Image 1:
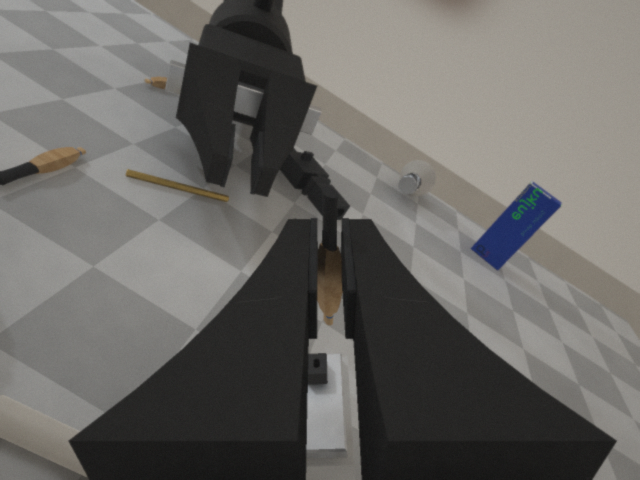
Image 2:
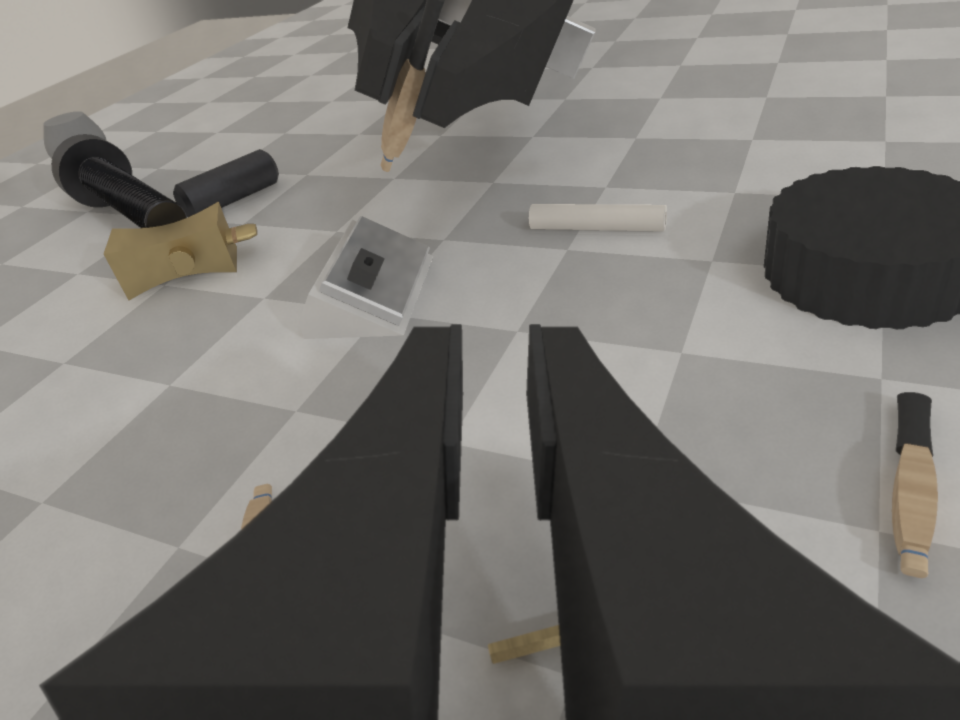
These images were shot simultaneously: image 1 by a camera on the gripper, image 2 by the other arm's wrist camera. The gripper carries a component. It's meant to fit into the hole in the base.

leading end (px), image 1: [328, 321]
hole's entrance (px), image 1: [316, 363]
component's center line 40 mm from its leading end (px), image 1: [329, 215]
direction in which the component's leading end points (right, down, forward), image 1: [0.00, 0.83, 0.55]
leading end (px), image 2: [385, 167]
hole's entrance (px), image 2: [368, 261]
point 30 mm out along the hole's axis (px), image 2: [402, 176]
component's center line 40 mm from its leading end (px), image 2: [428, 25]
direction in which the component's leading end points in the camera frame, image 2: [-0.34, 0.69, 0.63]
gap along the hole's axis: 26.9 mm
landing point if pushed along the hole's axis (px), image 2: [357, 243]
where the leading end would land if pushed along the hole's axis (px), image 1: [331, 376]
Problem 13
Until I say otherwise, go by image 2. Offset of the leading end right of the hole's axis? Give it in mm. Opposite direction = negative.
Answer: -5.1
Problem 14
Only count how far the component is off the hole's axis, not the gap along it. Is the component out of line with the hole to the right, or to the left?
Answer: left
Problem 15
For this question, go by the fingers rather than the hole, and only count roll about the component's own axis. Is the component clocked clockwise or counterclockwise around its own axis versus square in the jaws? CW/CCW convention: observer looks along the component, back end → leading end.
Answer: counterclockwise
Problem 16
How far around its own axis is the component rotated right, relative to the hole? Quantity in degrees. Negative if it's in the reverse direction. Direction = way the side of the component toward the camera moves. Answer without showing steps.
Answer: +26.5
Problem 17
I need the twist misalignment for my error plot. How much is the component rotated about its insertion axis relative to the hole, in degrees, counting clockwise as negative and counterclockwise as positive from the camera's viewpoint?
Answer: 26.5°
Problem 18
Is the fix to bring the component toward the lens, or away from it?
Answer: Toward the lens, 6.5 mm.
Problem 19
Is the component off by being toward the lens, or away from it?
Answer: Away from the lens, 6.5 mm.
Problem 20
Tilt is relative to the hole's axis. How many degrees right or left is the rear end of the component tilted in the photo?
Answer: 3.2° left.
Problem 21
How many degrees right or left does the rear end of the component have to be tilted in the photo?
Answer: 3.2° right.
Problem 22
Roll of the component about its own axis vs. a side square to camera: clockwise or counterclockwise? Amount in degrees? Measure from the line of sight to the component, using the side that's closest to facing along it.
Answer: Can't tell exactly from this view: probably between 2.0° counterclockwise and 31.0° counterclockwise. I'd look again from closer, or from another side.
